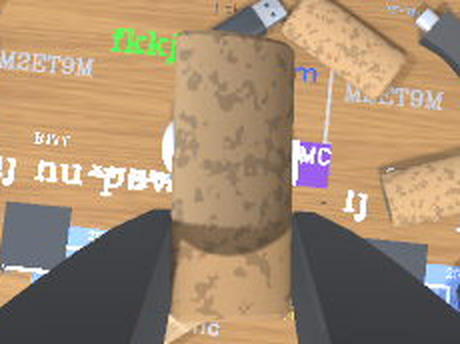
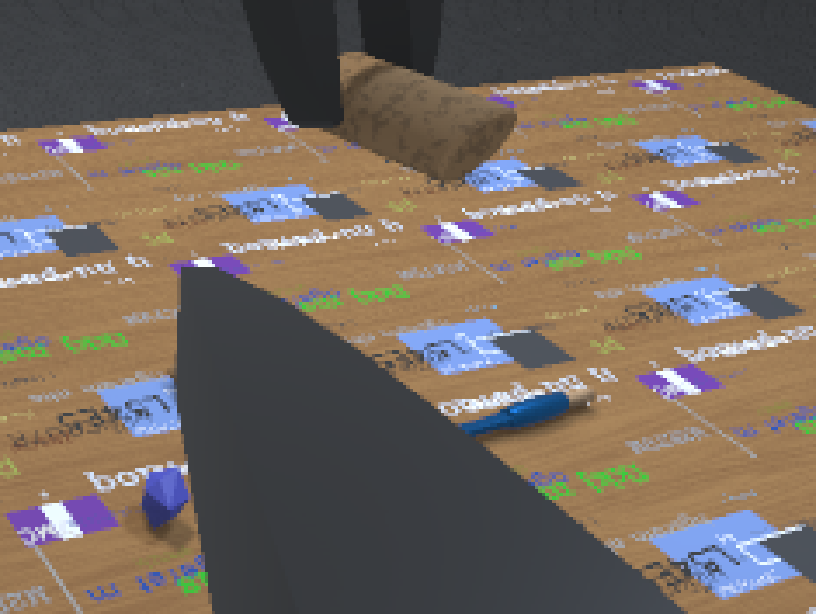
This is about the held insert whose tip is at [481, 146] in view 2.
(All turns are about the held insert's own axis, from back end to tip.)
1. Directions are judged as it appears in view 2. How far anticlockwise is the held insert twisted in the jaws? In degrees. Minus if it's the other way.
28
